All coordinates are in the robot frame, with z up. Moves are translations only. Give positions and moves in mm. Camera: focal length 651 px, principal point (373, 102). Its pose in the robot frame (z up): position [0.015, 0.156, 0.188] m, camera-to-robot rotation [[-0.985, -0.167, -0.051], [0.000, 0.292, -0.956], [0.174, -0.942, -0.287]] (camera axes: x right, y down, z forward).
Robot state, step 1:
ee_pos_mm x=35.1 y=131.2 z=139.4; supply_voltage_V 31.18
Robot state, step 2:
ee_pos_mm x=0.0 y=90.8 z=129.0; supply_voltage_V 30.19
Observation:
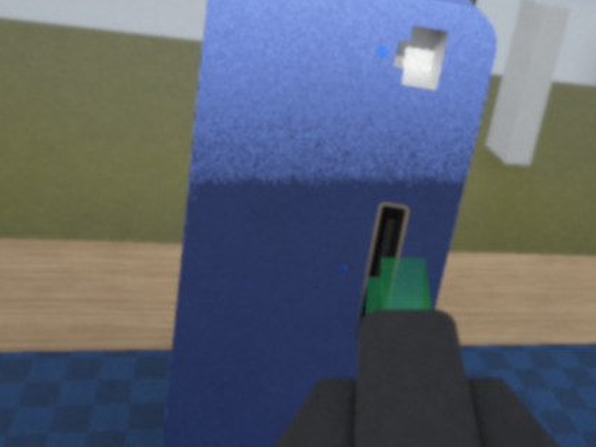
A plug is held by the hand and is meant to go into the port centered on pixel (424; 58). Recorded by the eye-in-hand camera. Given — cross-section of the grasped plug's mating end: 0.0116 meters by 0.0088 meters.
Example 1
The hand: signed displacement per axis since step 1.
x=-35.1 y=-40.4 z=-10.4
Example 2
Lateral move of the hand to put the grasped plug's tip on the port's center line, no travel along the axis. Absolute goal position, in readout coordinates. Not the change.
x=-0.7 y=90.8 z=157.8
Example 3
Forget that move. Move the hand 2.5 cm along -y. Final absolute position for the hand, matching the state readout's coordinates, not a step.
x=0.0 y=65.8 z=129.0
